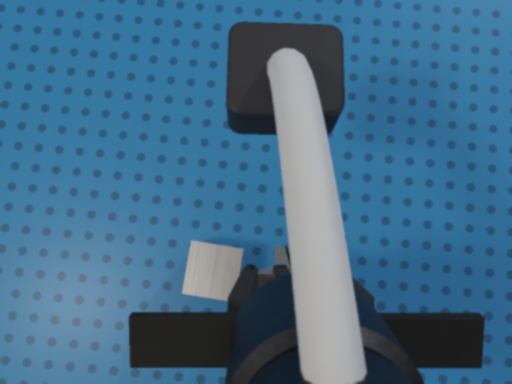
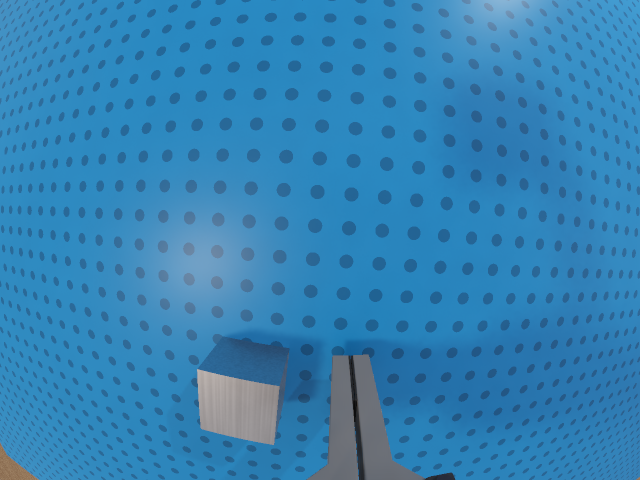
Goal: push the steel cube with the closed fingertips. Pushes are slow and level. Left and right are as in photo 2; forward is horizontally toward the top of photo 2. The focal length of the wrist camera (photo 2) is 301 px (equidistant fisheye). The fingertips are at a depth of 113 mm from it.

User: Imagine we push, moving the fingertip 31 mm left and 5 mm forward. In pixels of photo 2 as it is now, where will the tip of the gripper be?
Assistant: (272, 359)

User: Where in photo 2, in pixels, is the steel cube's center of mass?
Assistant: (245, 389)

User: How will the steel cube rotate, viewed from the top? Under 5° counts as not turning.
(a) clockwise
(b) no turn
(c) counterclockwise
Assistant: c
